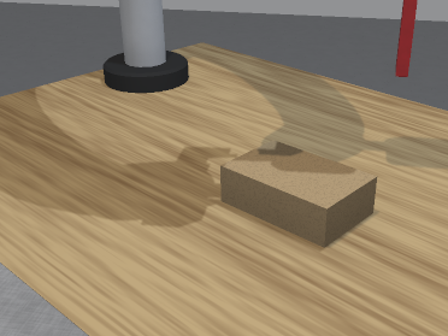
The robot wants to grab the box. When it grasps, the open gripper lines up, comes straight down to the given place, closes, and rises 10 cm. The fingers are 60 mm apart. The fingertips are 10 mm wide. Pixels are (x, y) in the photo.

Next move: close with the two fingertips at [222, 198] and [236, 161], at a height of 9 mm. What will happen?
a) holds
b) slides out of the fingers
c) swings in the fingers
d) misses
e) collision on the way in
b
